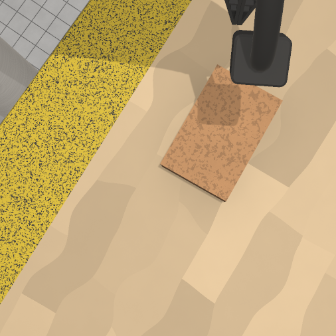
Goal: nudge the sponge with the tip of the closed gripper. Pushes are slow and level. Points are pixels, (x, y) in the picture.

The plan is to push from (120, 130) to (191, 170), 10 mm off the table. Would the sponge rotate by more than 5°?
Yes

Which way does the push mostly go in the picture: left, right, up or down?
right
